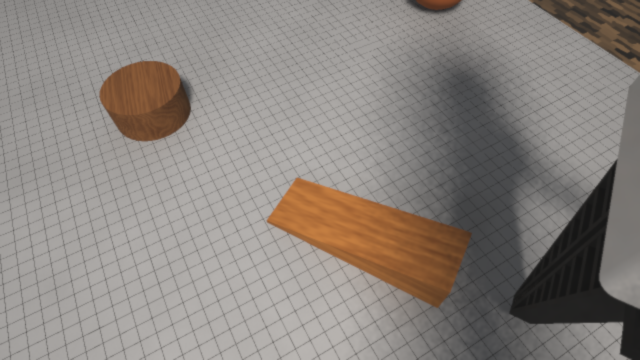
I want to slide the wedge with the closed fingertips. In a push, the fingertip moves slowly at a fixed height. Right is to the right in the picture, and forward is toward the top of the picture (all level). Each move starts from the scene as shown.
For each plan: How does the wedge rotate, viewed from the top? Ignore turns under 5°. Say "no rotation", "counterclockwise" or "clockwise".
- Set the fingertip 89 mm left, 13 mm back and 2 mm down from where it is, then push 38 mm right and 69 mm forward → counterclockwise
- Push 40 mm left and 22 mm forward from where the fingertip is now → no rotation
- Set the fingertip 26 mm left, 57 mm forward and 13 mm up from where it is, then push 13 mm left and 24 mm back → clockwise
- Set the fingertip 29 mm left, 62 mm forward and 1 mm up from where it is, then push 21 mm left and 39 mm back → clockwise
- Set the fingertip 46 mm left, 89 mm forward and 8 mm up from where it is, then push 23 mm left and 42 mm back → no rotation
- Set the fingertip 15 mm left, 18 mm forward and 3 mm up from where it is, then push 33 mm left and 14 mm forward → no rotation
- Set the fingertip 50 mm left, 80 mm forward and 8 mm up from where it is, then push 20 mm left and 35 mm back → no rotation
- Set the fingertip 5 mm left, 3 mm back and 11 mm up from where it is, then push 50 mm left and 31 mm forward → no rotation
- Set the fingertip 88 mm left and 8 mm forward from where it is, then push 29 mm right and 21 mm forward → counterclockwise
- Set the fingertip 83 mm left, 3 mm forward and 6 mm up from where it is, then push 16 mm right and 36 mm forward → counterclockwise
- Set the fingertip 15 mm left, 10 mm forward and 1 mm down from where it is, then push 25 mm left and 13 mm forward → no rotation
